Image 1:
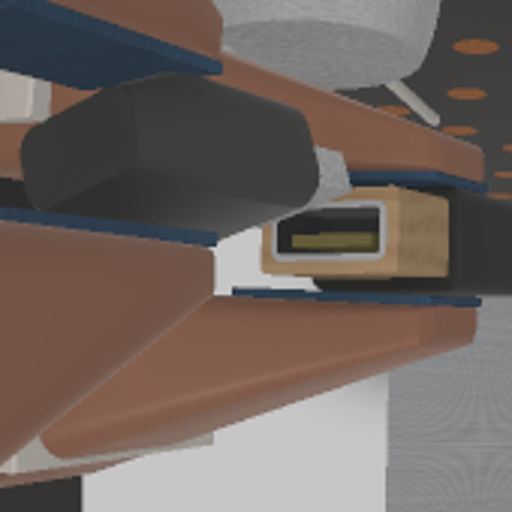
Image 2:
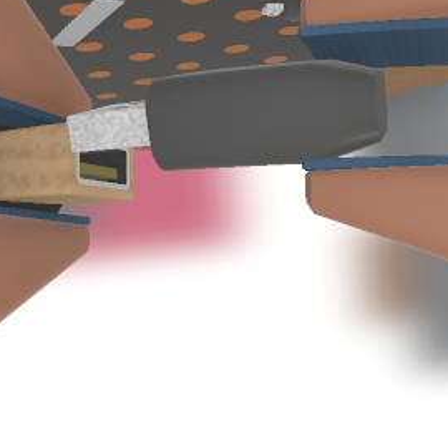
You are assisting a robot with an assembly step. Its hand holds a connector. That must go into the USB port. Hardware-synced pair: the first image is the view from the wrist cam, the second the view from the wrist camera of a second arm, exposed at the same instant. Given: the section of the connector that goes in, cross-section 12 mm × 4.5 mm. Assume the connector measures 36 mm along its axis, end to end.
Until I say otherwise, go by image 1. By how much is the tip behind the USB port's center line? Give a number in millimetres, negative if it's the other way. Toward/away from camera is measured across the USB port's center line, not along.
4.0
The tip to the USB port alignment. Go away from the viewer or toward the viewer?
Toward
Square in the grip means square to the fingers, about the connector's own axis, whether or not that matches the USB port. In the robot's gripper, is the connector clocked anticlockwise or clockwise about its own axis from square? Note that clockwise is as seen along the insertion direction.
Anticlockwise
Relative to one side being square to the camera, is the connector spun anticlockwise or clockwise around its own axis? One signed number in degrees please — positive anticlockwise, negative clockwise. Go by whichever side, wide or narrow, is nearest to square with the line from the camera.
29
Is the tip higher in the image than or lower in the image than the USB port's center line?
Higher
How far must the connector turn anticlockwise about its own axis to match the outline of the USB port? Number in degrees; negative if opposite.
-17
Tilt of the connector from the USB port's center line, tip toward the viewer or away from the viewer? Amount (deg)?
0 deg
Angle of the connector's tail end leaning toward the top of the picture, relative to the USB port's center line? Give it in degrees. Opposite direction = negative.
0
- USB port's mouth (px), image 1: (327, 231)
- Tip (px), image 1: (300, 191)
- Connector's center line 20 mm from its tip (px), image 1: (191, 170)
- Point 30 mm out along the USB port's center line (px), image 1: (154, 206)
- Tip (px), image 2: (92, 127)
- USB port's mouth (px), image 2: (104, 163)
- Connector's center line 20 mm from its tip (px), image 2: (241, 112)
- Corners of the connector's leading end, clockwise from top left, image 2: (64, 116), (112, 104), (116, 137), (70, 153)
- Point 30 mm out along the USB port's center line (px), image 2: (332, 149)
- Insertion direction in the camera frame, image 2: [-0.94, 0.00, 0.33]
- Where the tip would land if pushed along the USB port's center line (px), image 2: (91, 127)
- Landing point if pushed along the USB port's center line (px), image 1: (301, 191)
